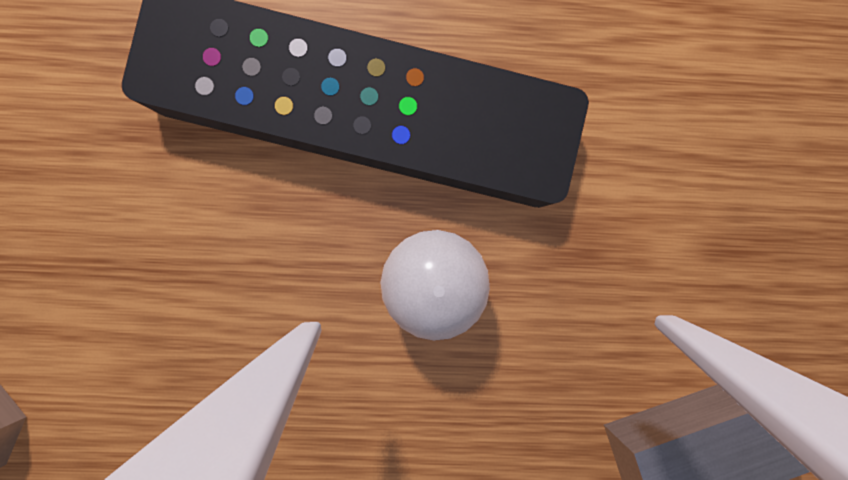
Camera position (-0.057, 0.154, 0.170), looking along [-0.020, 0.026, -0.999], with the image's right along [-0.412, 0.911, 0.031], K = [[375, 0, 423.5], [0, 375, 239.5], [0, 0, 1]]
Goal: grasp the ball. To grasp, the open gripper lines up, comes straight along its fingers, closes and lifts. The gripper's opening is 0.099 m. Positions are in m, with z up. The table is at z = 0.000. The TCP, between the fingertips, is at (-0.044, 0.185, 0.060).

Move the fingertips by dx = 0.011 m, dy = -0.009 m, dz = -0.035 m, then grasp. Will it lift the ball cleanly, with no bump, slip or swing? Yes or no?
No
